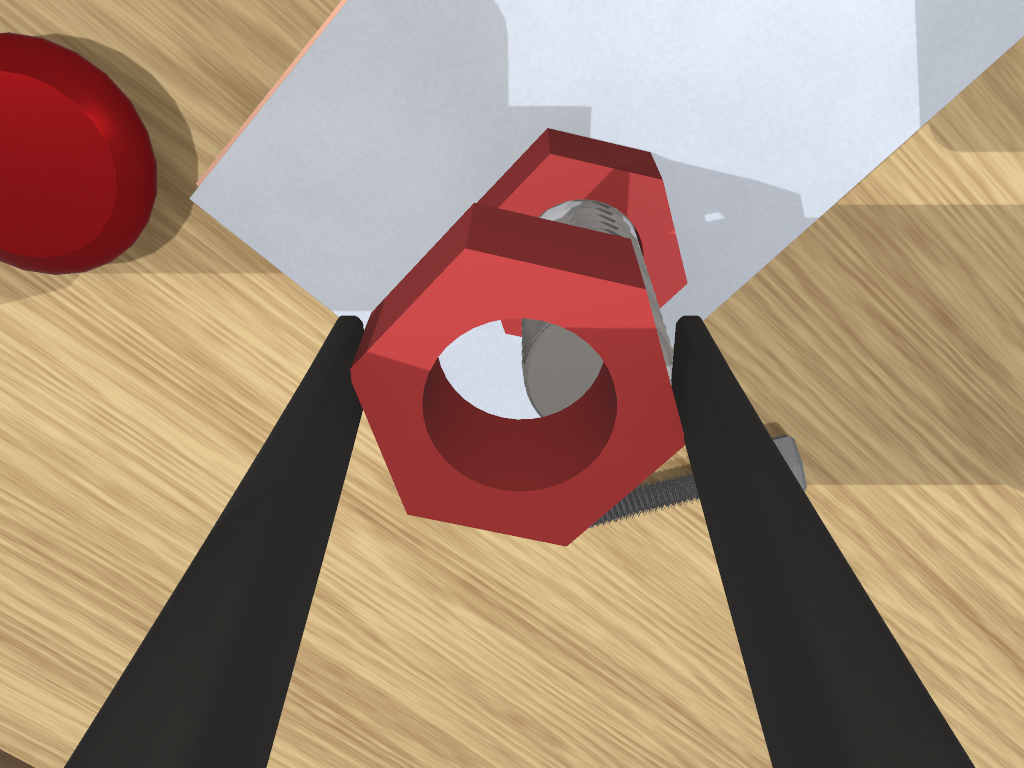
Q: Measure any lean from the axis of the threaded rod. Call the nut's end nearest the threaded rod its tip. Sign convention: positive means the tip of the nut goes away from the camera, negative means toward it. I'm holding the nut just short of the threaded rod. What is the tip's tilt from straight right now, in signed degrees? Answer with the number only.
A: 2
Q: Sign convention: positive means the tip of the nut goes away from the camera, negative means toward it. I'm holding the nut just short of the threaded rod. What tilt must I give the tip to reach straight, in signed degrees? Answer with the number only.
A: -2
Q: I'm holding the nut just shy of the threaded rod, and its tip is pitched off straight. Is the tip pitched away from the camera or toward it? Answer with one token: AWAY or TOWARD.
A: AWAY
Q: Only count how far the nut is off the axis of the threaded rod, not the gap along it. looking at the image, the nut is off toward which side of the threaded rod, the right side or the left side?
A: the left side
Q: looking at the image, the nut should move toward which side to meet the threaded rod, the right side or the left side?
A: the right side
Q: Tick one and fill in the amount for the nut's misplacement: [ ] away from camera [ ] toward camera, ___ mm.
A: Toward camera, 7 mm
